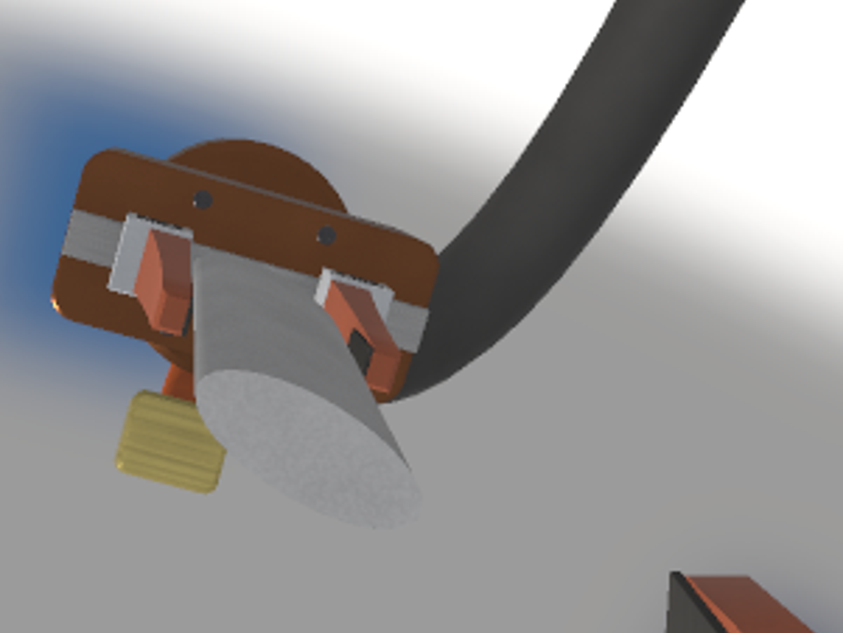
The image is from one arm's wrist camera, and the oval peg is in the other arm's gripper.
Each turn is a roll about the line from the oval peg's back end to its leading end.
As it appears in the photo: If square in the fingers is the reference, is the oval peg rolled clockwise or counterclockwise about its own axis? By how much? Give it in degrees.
Clockwise, 17 degrees

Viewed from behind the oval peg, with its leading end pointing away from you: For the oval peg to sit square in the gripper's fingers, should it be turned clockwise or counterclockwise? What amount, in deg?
Clockwise, 17 degrees

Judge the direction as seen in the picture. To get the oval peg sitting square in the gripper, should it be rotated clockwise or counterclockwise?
Counterclockwise

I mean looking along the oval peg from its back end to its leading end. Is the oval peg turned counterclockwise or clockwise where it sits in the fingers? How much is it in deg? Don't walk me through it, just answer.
Counterclockwise, 17 degrees
